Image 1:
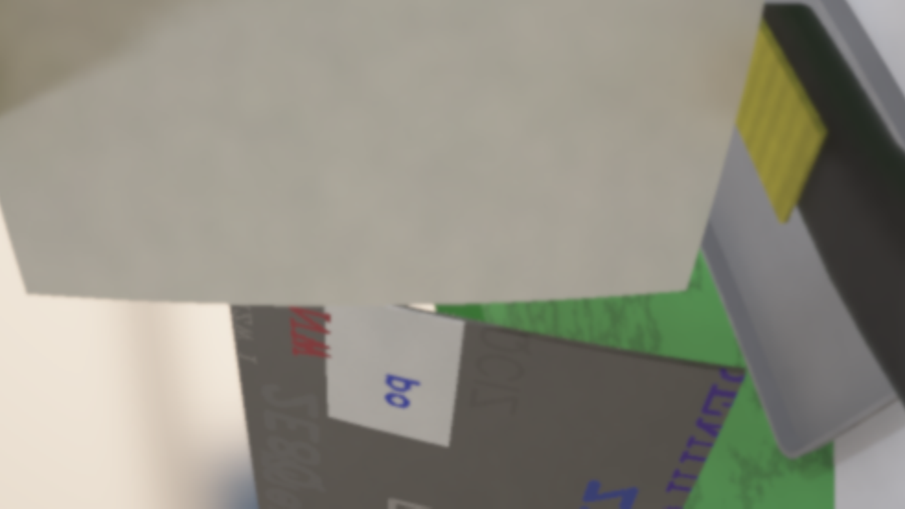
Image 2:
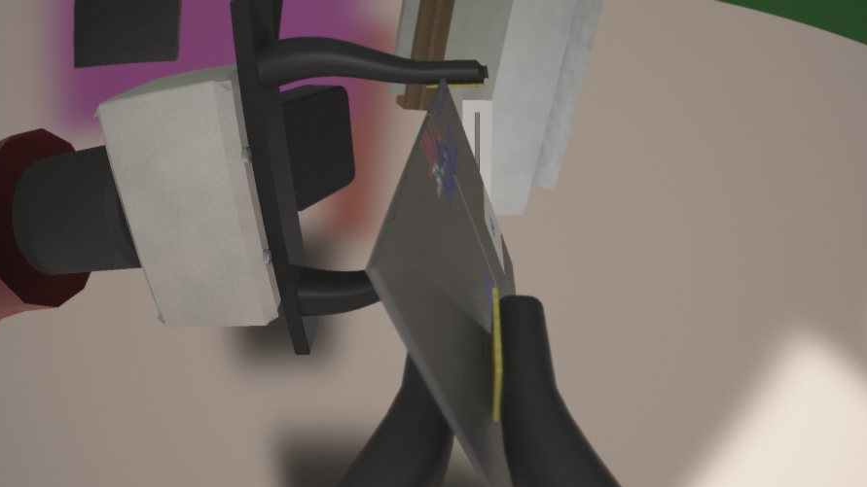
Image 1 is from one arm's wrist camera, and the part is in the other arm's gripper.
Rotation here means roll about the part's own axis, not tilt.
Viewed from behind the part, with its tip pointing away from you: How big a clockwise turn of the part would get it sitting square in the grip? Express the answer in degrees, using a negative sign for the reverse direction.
19

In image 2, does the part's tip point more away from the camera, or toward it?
away

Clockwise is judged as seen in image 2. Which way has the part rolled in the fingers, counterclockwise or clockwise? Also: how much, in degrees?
counterclockwise, 19 degrees
